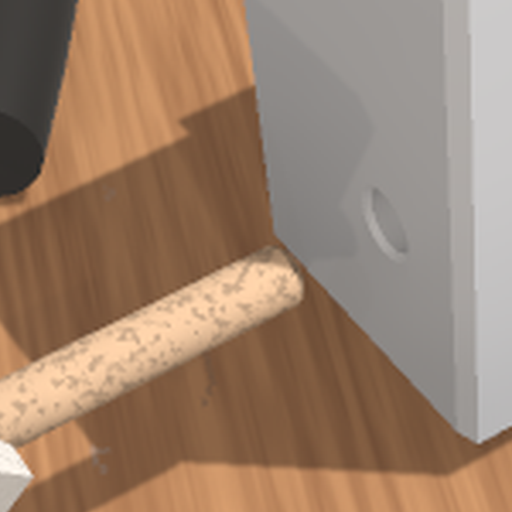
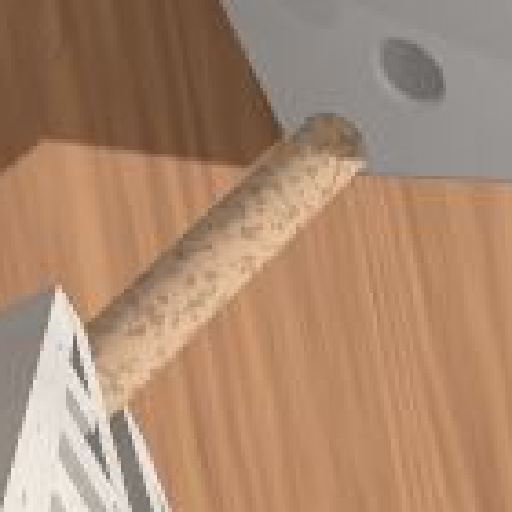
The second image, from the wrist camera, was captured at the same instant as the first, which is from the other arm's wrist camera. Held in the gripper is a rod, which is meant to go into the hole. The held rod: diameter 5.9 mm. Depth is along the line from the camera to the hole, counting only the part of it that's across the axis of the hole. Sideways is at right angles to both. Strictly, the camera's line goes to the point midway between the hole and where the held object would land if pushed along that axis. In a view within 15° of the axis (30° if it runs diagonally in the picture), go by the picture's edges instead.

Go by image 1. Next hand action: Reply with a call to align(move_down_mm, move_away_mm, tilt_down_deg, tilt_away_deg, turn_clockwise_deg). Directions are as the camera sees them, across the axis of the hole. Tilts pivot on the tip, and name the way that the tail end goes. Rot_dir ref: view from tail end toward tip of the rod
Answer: align(0.0, 0.1, 0, 0, 0)

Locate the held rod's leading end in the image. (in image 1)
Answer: [292, 270]

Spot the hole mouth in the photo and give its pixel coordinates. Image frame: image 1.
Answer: [384, 224]

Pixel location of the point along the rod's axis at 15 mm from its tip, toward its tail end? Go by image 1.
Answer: [145, 344]

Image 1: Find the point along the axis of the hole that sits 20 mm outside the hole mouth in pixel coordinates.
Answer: [194, 320]

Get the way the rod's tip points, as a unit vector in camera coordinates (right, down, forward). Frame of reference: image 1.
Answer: [0.84, -0.46, 0.30]

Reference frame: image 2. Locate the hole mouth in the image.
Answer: [406, 74]

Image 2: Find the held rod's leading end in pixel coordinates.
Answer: [343, 136]

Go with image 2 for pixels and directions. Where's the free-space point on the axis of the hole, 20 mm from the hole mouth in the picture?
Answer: [269, 204]

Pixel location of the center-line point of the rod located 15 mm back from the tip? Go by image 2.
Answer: [232, 242]

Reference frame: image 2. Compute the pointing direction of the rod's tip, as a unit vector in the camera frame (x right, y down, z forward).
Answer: [0.69, -0.49, 0.53]

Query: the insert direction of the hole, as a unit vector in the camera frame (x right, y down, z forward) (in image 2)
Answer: [0.69, -0.48, 0.53]

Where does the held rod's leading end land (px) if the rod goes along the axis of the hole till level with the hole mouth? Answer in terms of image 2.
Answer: [407, 74]

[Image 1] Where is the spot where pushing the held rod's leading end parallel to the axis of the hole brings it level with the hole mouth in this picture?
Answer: [384, 224]

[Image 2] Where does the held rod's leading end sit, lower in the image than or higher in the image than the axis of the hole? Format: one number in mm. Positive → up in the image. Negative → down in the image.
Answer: -0.1
